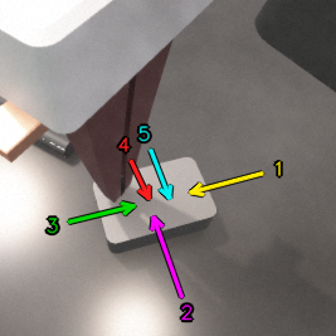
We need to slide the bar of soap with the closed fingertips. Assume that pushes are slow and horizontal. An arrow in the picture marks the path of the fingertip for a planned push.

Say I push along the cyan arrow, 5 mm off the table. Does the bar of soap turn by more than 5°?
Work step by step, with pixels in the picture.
The push goes from [151, 150] to [169, 197].
In the picture, it goes mostly down.
The center of mass is at [152, 204].
The push's line passes right of the center of mass.
Pushing down, right of the center of mass, turns it clockwise.
Answer: Yes
